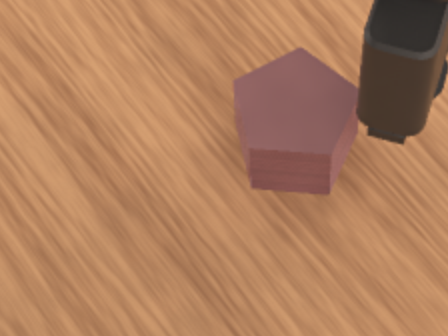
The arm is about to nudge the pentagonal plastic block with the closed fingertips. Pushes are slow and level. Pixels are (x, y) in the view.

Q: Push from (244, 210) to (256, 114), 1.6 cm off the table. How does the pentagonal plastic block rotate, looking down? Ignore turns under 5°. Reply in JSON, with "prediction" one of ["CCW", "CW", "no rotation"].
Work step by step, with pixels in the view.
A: In the view, it goes mostly up.
The center of mass is at (294, 124).
The push's line passes left of the center of mass.
Pushing up, left of the center of mass, turns it clockwise.
Answer: {"prediction": "CW"}
